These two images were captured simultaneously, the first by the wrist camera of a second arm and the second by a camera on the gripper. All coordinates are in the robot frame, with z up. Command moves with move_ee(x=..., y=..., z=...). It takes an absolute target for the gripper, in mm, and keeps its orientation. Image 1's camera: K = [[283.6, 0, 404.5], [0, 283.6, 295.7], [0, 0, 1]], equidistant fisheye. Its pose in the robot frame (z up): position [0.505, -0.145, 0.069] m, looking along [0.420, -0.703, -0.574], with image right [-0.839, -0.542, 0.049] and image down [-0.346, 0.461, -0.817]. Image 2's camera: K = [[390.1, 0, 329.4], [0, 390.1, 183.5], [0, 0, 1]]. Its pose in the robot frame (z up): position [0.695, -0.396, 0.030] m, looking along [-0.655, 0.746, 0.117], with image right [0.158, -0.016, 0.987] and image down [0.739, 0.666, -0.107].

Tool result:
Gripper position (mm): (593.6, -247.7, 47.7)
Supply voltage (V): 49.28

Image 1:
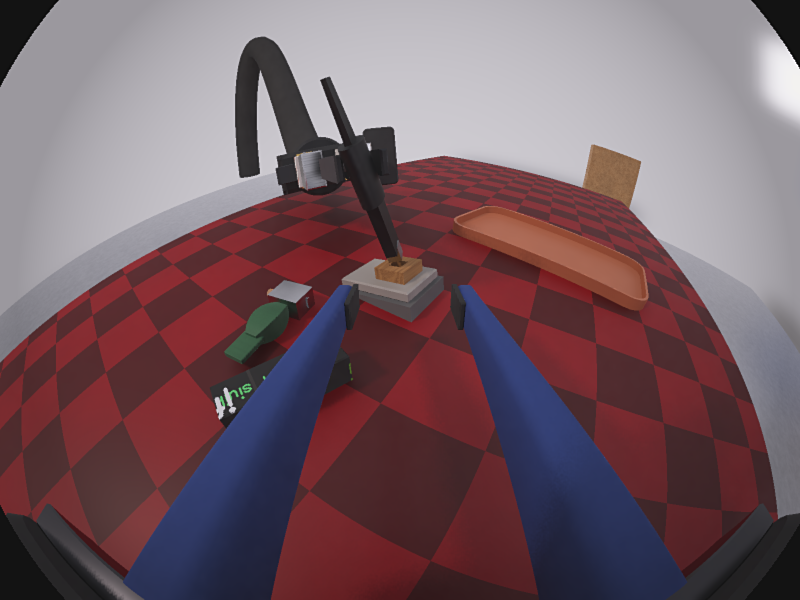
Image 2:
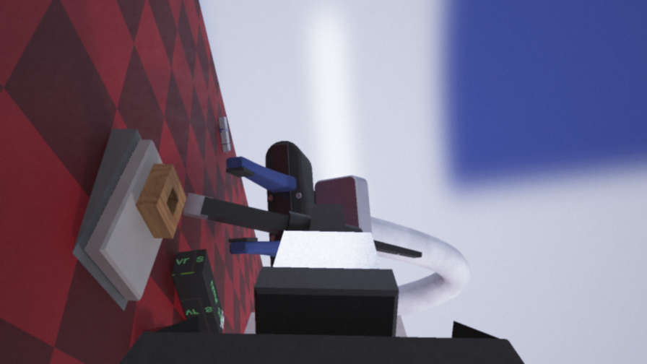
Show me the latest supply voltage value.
49.28 V
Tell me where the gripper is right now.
(593.6, -247.7, 47.7)
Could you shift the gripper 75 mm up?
move_ee(x=593.6, y=-247.7, z=122.7)
